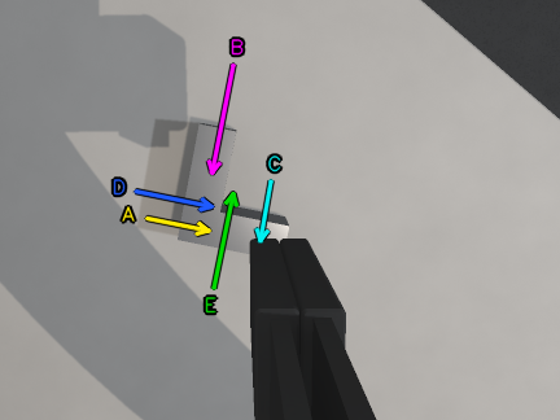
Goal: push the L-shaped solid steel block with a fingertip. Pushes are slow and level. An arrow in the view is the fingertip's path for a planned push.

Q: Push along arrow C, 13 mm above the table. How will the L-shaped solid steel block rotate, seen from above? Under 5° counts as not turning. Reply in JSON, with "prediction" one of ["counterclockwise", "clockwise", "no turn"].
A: {"prediction": "clockwise"}
